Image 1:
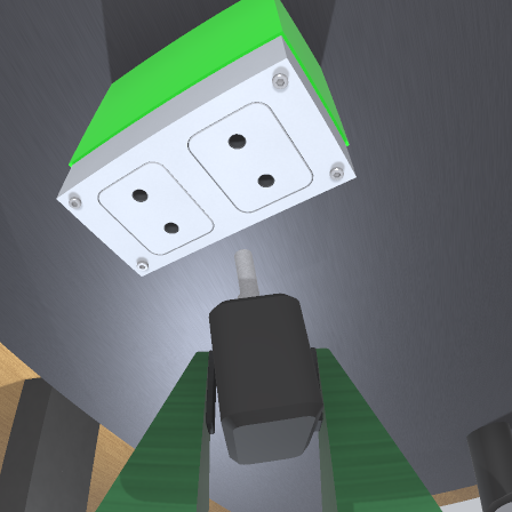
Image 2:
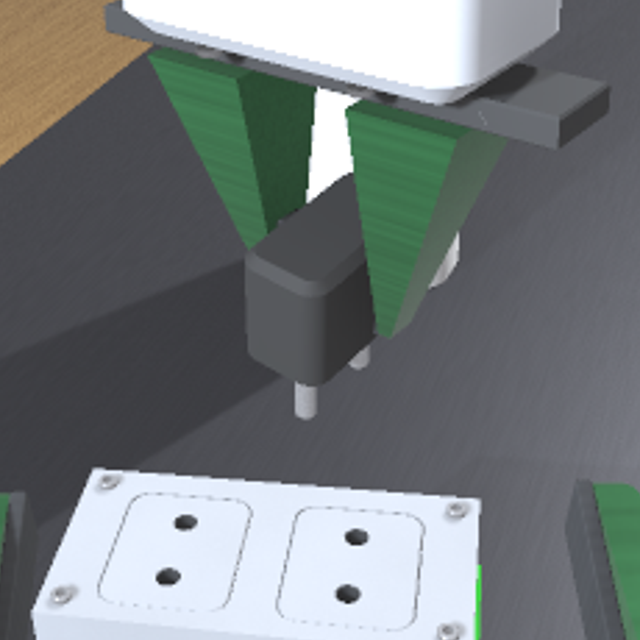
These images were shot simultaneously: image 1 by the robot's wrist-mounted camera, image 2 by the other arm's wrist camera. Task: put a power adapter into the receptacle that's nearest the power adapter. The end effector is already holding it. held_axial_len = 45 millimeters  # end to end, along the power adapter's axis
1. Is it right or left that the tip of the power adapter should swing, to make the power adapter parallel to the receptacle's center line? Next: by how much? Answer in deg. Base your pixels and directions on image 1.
right, 8 deg
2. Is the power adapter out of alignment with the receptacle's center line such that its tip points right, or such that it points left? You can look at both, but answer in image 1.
left
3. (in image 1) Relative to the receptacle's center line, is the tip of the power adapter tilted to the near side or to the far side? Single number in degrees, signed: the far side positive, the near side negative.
-7
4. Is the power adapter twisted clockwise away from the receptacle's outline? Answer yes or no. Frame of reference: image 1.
Yes
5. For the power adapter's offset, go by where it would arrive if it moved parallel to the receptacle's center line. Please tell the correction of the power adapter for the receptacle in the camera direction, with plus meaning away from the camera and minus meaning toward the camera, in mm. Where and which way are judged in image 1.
-2 mm
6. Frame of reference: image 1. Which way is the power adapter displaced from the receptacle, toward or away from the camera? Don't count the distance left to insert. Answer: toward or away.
away
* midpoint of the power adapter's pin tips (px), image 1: (243, 275)
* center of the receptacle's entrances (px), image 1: (252, 161)
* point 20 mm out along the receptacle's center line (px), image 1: (253, 197)
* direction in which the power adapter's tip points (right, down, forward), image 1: [-0.13, -0.78, 0.61]
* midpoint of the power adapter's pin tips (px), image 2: (332, 387)
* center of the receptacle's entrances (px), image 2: (352, 564)
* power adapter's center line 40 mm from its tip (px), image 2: (335, 244)
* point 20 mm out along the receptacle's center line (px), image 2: (351, 498)
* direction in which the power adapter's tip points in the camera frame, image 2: [0.04, 0.78, 0.62]
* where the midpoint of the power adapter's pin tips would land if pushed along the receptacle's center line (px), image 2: (337, 564)
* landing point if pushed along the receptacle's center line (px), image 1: (243, 166)
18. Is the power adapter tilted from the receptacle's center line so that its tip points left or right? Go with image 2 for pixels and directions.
left
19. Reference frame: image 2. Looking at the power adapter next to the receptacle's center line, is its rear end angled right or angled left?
right
